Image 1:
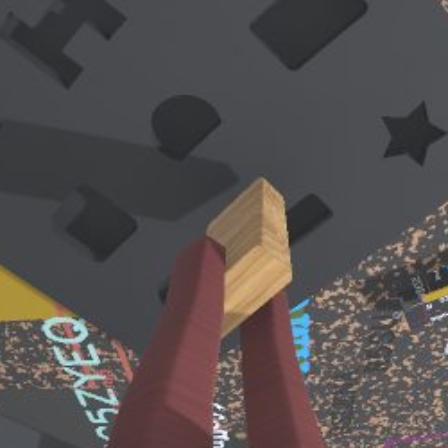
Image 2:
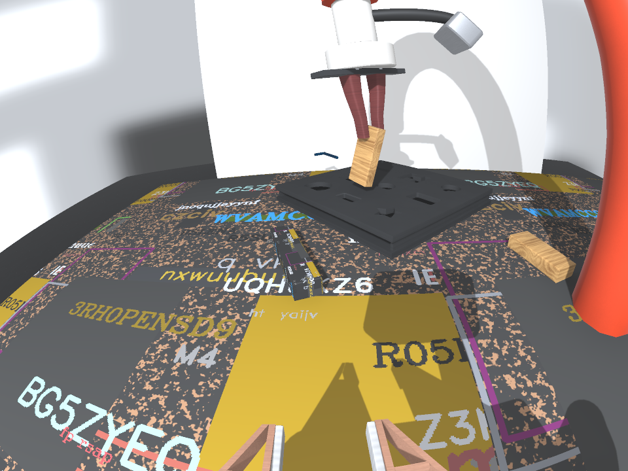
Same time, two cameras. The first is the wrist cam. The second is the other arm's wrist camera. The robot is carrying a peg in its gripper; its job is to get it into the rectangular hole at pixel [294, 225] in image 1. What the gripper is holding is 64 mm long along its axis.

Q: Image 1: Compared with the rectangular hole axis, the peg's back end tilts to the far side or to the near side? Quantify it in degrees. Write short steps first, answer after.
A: If it were straight, the peg would be seen about 33° from end-on
It's seen about 19° from end-on
Its back end leans 33 - 19 = 14° to the near side, so its tip points to the far side
Final answer: Near side, 14 degrees
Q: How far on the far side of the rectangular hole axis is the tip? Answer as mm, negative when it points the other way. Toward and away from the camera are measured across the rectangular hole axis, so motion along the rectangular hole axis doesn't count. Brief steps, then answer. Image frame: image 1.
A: Image 1: tip at (245, 213), rectangular hole at (294, 225)
Image 2: tip at (360, 182), rectangular hole at (348, 197)
Let g be the gap along the axis, d the offset away from image 1's camera, and s the offset to the right in image 1
s ≈ -18.1 mm
In image 1 it looks -6.8 mm out along the axis: 0.57 g + 0.82 d + 0.06 s = -6.8
In image 2 it looks 16.2 mm out along the axis: 0.94 g - 0.01 d - 0.33 s = 16.2
Solving: g = 10.7 mm, d = -14.4 mm
Final answer: -14.4
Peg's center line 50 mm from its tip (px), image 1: (238, 272)
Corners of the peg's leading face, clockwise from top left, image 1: (206, 226), (260, 175), (285, 199), (230, 249)
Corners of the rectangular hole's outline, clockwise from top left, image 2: (335, 195), (344, 192), (361, 198), (352, 201)
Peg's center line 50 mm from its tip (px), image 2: (370, 139)
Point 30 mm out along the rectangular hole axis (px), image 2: (347, 170)
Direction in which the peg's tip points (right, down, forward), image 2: [-0.17, 0.87, 0.46]
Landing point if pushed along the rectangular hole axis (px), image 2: (360, 191)
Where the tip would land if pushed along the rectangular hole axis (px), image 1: (245, 197)
